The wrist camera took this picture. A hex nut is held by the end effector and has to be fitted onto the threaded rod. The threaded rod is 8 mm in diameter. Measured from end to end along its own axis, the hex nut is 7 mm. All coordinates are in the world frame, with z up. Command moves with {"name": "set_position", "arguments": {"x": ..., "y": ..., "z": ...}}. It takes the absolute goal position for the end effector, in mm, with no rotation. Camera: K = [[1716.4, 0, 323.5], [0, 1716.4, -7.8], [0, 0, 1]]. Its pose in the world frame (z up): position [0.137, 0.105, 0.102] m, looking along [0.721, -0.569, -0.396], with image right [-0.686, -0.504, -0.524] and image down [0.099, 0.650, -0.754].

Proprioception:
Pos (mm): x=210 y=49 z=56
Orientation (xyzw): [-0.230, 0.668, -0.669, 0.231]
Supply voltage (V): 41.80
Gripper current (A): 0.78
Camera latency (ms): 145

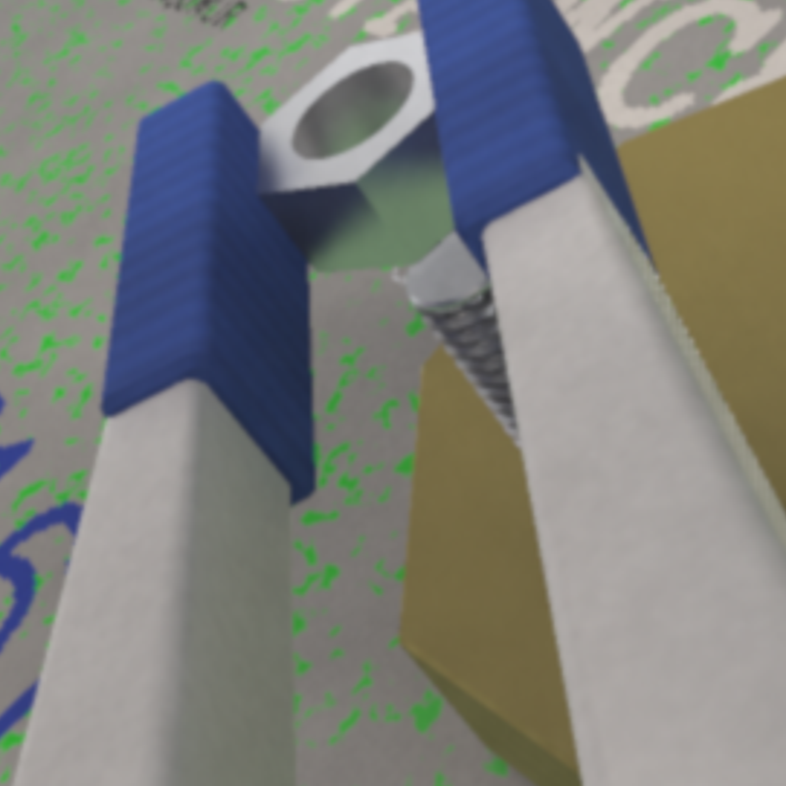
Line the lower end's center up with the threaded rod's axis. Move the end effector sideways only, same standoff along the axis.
{"name": "set_position", "arguments": {"x": 210, "y": 49, "z": 56}}
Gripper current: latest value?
0.78 A
